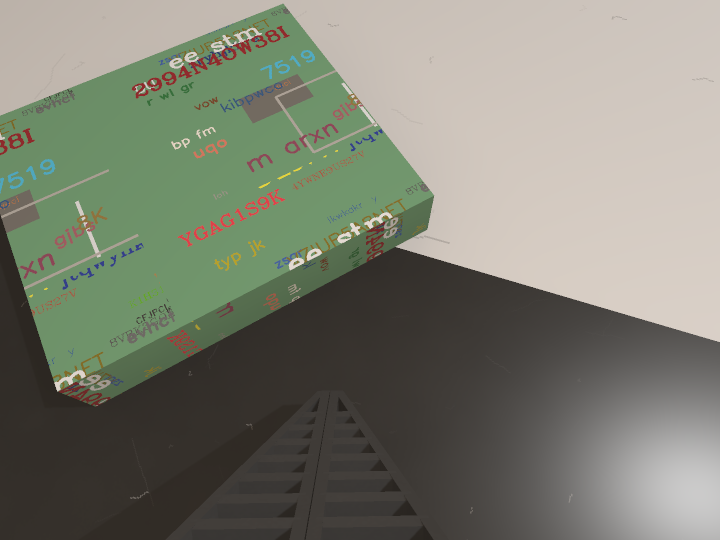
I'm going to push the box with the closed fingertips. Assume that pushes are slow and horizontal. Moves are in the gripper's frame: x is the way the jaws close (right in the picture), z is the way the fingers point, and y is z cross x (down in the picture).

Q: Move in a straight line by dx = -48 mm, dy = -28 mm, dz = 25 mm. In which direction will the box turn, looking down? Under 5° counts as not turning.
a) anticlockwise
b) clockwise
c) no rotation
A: b
